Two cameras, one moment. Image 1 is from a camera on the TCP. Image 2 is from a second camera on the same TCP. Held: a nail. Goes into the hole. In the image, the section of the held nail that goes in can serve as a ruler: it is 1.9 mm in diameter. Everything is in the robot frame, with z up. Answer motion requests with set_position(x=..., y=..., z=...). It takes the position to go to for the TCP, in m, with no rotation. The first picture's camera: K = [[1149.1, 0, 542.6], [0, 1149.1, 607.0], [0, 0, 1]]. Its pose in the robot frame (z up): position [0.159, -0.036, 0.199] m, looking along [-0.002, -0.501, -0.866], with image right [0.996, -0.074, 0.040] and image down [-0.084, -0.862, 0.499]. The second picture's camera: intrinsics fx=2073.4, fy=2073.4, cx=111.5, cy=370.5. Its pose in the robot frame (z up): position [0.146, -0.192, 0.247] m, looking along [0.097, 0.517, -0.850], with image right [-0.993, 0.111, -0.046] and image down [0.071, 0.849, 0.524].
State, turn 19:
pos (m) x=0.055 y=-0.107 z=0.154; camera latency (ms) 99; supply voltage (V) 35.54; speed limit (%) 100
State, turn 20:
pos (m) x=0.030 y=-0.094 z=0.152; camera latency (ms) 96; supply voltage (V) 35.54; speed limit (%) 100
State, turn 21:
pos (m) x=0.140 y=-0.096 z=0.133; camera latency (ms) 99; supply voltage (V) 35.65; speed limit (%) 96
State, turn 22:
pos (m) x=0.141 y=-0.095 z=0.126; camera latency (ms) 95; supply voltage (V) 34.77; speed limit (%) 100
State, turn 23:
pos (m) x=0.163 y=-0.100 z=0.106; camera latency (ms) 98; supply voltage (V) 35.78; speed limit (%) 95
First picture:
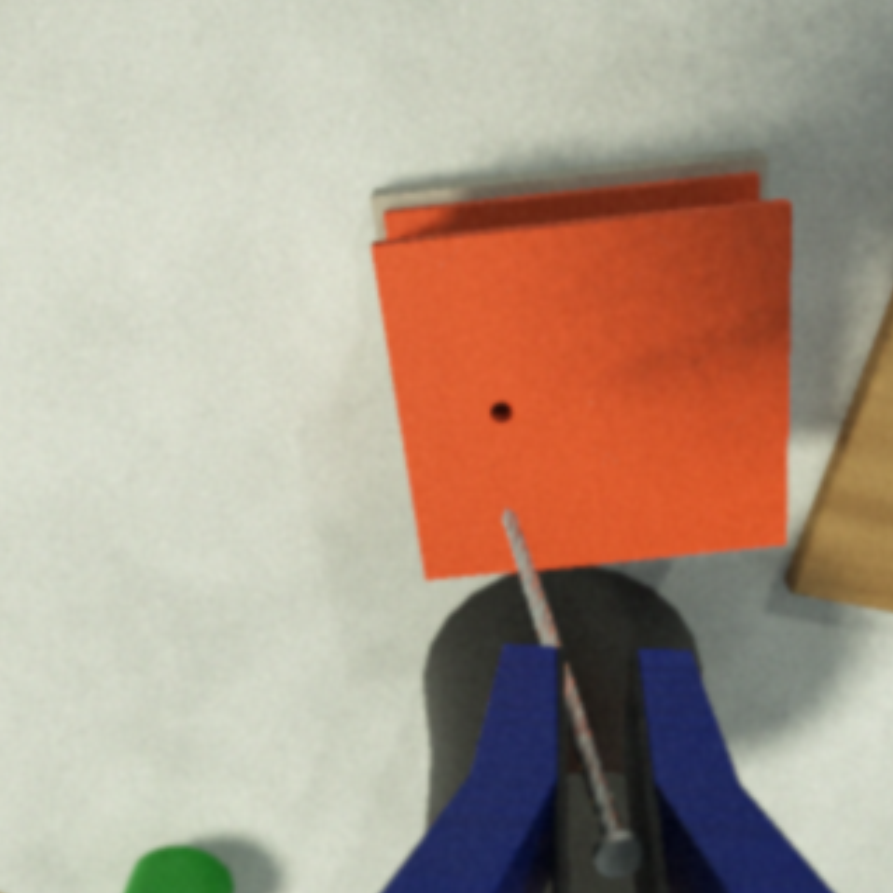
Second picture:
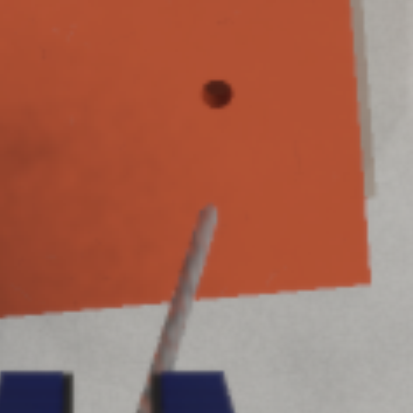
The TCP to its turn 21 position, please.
set_position(x=0.140, y=-0.096, z=0.133)
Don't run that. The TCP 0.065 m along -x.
set_position(x=0.098, y=-0.100, z=0.106)
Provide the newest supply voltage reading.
35.78 V
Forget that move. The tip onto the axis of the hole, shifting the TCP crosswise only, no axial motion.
set_position(x=0.163, y=-0.098, z=0.106)
